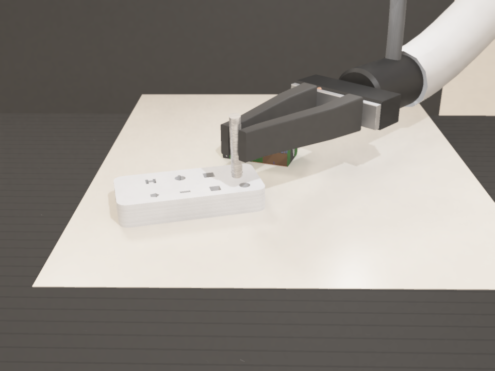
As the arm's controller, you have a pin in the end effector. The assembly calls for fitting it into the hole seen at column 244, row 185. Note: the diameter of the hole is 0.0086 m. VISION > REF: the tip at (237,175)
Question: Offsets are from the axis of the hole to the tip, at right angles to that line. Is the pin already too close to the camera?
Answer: Yes
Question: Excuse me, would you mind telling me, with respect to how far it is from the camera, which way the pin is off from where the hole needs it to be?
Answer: Too near the camera
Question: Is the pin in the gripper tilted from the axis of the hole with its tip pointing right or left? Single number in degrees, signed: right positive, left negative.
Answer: 1
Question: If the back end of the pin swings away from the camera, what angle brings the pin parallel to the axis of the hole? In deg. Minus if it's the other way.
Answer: 12
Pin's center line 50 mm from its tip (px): (234,116)
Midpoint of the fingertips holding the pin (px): (233,143)
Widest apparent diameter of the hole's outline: 11 px
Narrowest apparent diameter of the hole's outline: 5 px
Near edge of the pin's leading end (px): (237,178)
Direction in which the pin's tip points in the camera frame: [0.02, 0.80, 0.60]
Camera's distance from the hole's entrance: 46.3 cm
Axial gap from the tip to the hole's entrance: 11 mm
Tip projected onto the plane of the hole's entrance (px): (237,188)
